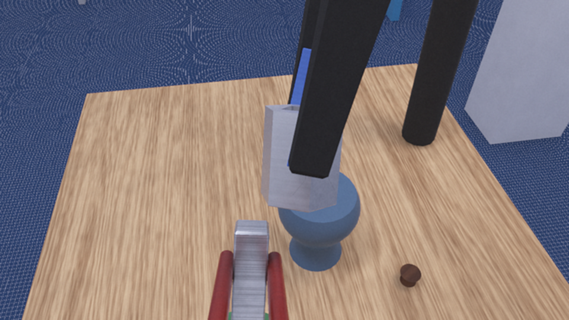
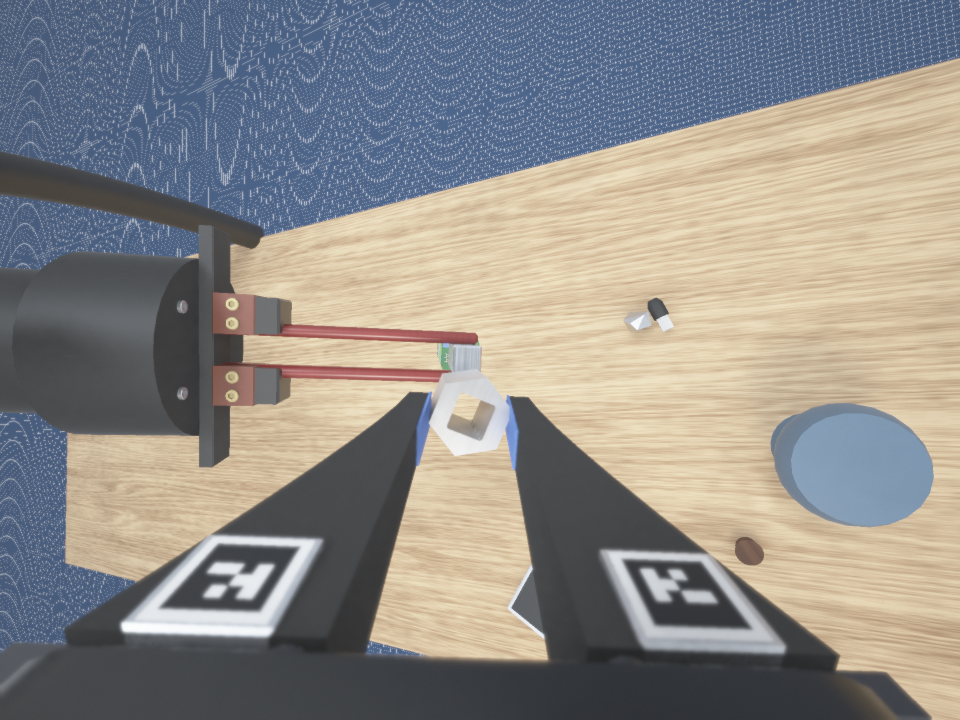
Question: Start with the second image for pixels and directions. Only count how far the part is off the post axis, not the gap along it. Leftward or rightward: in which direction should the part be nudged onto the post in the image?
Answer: Rightward
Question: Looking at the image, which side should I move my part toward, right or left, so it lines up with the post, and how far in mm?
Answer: Right, 3 mm
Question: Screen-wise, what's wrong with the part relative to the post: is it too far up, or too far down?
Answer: It's too far down on the screen.
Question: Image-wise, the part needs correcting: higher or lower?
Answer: Higher
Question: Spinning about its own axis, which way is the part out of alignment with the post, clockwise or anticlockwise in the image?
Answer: It's out clockwise.
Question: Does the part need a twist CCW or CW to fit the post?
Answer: It needs a 20.2° twist CCW.
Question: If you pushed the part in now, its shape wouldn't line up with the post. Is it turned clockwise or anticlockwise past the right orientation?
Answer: It's turned clockwise past it.
